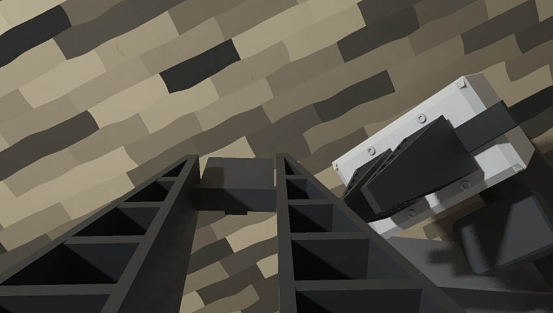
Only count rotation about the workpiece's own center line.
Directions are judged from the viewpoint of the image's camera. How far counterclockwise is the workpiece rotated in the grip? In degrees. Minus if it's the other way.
-2
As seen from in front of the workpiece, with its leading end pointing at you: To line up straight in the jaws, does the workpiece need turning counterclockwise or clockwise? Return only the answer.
Clockwise
